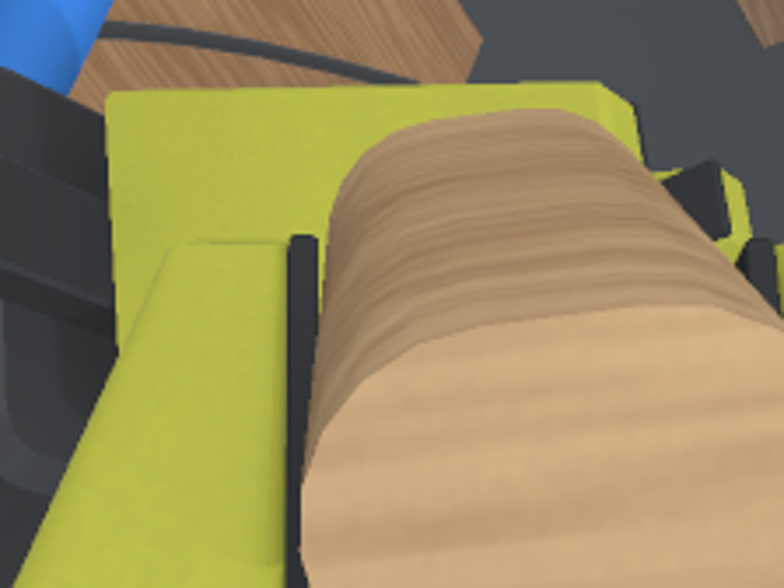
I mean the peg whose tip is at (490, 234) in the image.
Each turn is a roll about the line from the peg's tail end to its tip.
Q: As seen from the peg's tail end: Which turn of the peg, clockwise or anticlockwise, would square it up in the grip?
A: clockwise
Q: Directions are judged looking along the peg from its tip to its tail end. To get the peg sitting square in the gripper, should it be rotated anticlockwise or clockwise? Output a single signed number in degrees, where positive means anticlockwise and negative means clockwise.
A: 8
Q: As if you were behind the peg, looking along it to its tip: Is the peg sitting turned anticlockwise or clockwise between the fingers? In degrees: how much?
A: anticlockwise, 8°
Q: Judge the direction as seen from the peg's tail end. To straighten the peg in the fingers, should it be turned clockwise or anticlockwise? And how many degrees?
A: clockwise, 8°
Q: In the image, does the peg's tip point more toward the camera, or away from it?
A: away
